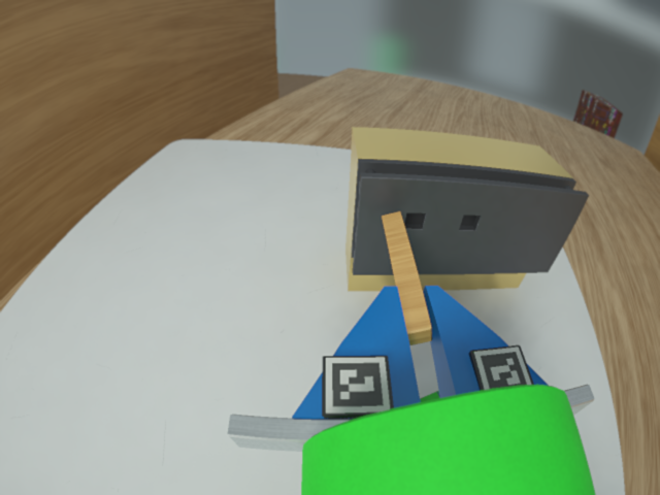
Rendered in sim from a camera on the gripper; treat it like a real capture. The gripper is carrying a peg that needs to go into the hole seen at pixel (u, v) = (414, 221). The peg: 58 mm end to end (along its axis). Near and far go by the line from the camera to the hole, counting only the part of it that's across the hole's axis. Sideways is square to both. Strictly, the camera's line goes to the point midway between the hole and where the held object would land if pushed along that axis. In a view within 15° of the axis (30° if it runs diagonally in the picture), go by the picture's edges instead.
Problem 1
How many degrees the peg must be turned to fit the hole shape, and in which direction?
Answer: 18° clockwise
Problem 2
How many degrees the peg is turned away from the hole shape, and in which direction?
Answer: 18° counterclockwise
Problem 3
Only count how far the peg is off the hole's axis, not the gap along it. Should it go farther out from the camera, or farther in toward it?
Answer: Farther out from the camera, 9.0 mm.
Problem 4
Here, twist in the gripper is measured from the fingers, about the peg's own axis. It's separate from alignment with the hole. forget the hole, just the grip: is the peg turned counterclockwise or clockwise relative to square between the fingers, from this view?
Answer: counterclockwise
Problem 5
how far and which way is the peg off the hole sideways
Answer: 9.4 mm left
